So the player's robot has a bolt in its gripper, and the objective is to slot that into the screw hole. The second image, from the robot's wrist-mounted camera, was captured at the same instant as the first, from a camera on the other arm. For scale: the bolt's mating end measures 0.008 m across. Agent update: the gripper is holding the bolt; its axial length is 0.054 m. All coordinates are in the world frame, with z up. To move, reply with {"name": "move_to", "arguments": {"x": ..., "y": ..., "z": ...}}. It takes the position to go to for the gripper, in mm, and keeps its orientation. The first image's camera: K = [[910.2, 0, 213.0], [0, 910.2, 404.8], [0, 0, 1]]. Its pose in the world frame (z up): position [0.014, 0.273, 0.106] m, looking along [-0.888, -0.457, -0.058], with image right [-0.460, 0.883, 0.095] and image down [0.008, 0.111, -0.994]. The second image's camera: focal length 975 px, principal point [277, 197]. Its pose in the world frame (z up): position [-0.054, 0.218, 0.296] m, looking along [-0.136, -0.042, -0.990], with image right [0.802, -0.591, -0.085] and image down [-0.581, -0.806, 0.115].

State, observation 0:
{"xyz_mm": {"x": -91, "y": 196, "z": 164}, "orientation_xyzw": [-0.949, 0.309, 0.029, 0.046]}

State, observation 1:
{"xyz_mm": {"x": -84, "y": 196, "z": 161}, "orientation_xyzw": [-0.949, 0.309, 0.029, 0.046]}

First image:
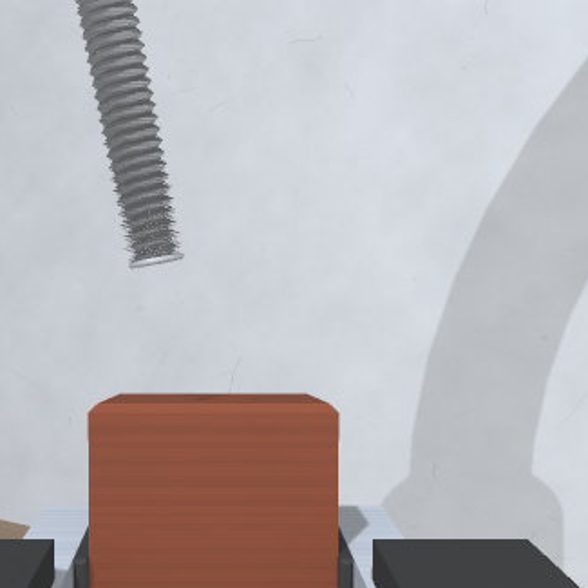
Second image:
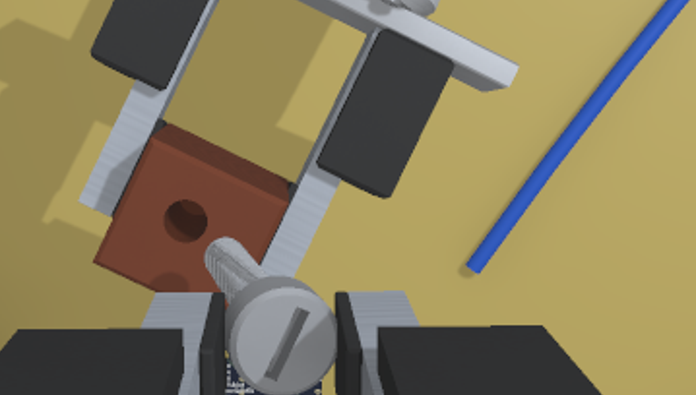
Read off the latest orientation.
[-0.949, 0.309, 0.029, 0.046]
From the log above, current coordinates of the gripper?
{"x": -84, "y": 196, "z": 161}
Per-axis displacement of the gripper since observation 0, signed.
{"x": 7, "y": 0, "z": -3}
